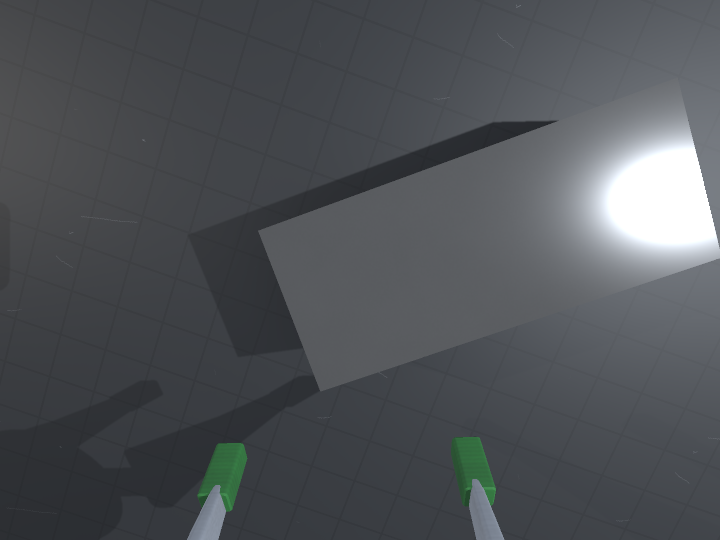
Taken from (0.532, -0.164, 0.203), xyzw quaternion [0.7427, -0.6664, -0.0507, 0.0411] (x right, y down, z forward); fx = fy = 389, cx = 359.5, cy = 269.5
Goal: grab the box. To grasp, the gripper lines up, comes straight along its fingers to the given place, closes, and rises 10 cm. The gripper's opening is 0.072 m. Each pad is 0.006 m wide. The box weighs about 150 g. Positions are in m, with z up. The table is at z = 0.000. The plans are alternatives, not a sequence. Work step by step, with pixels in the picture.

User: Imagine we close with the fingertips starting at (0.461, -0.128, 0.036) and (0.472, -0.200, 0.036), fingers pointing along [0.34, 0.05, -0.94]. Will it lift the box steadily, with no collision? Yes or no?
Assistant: Open fingertips: (270, 369) and (431, 364)
Their height above the table: 0.036 m
Way in: clear.
The fingers overlap it by 0.012 m from their tips.
They only catch its edge, so the first finger pushes it aside.
Answer: No

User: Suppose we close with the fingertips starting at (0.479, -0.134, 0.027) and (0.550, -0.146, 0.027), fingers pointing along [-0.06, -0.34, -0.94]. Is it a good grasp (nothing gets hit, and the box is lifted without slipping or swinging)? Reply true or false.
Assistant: Open fingertips: (291, 326) and (331, 174)
Their height above the table: 0.027 m
Way in: clear.
The fingers overlap it by 0.034 m from their tips.
They meet a corner or a slope.
That's too steep for friction to hold.
Answer: false
